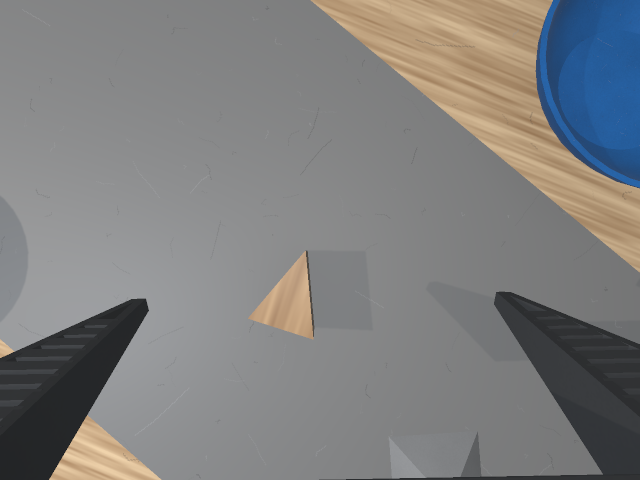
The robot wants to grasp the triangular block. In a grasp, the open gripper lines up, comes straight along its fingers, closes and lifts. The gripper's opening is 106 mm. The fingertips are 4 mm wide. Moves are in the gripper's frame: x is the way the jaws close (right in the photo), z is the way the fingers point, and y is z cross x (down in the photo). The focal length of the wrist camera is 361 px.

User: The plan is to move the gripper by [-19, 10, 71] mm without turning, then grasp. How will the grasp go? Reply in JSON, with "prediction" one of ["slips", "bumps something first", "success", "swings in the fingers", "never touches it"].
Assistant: {"prediction": "never touches it"}

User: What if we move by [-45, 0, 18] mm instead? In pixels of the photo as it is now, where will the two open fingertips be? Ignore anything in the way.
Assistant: [41, 278] and [343, 272]

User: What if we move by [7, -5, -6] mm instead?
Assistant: [159, 302] and [533, 295]
